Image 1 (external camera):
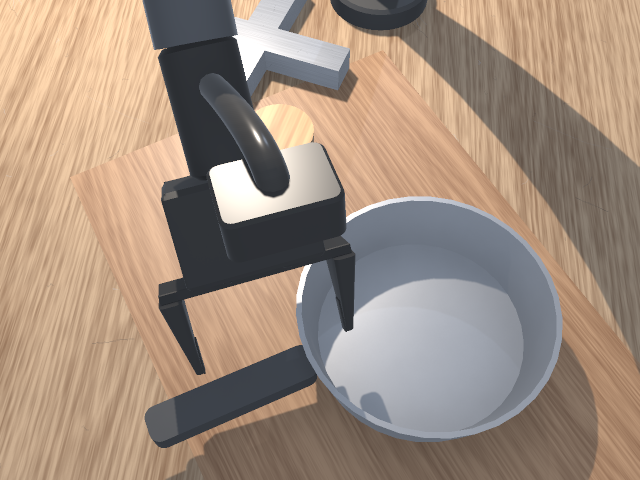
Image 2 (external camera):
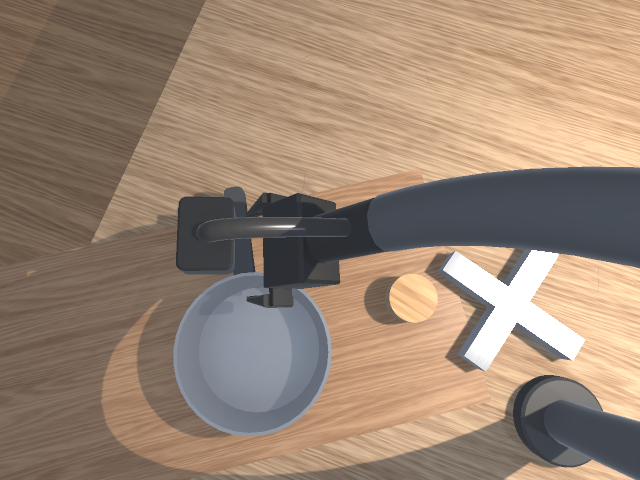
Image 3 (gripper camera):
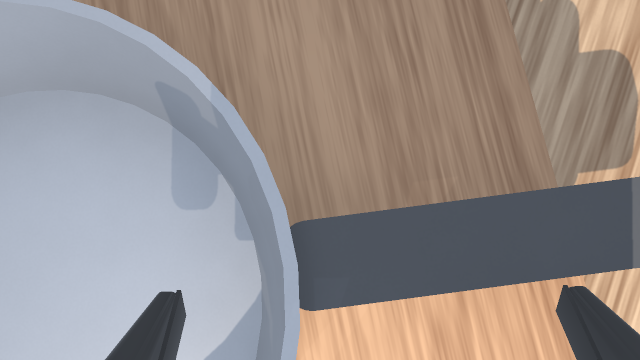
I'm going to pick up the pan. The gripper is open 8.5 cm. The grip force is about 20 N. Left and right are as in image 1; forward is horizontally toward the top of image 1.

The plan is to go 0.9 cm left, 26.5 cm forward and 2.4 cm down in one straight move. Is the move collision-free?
No.
